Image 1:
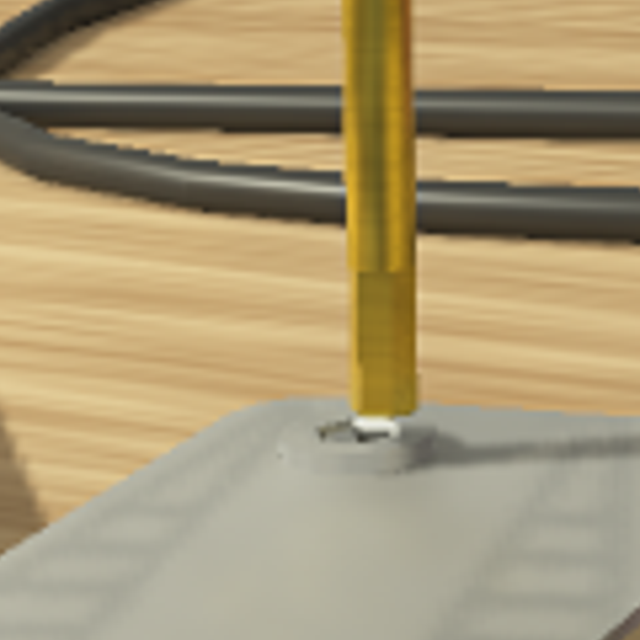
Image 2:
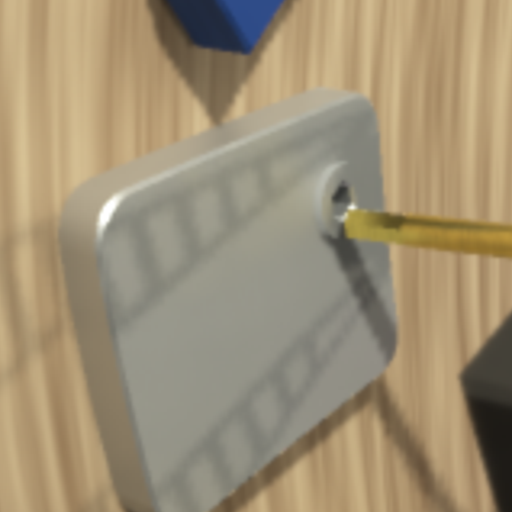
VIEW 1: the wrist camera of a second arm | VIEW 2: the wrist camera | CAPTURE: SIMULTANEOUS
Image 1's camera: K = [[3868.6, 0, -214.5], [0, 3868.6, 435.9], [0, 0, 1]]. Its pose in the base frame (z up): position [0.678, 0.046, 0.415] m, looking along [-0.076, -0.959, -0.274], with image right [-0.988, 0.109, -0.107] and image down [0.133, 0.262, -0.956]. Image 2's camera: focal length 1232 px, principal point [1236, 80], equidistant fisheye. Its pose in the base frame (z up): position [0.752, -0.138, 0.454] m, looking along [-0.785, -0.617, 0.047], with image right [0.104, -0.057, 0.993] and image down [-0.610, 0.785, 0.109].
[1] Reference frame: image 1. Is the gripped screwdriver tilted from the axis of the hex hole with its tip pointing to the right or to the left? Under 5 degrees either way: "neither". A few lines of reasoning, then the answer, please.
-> Tip at [384, 413]
20 mm back along its center line: [379, 118]
If it were straight, that would be at [364, 125]
The difference has a component of 15.2 px to the right
At about 15.17 px/mm, that's 15.2 / 15.17 = 1.0 mm
Its tail end leans asin(1.0 / 20) = 3° that way, so its tip points to the left
Final answer: neither
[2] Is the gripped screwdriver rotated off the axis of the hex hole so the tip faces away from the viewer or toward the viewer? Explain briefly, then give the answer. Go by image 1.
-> If it were straight, the gripped screwdriver would be seen about 74° from end-on
It's seen about 81° from end-on
Its tail end leans 81 - 74 = 7° away from the viewer, so its tip points toward the viewer
Final answer: Toward
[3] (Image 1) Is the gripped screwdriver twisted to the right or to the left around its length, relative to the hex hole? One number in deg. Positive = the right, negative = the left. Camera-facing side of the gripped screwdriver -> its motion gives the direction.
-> 10
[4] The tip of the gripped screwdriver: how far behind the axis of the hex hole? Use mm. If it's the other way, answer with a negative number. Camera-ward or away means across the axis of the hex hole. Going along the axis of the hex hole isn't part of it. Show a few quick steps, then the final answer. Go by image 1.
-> Image 1: tip at [384, 413], hex hole at [358, 430]
Image 2: tip at [350, 223], hex hole at [344, 201]
Let g be the gap along the axis, d the offset away from image 1's camera, and s the offset to the right in image 1
s ≈ 1.8 mm
In image 1 it looks 1.0 mm out along the axis: 0.96 g + 0.29 d = 1.0
In image 2 it looks 2.7 mm across the axis (down is positive): -0.77 d + 0.64 s = 2.7
Solving: g = 1.6 mm, d = -2.0 mm
Final answer: -2.0
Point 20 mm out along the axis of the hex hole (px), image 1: [338, 145]
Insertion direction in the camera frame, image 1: [0.11, 0.96, 0.27]
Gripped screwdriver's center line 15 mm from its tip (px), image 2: [439, 233]
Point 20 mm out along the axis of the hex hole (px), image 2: [453, 223]
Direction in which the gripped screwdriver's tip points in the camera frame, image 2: [-0.98, -0.07, -0.18]
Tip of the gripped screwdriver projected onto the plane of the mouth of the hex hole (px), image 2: [341, 221]
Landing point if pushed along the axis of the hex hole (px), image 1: [385, 437]
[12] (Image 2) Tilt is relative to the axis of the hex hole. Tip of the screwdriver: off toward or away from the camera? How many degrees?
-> Toward, 7°
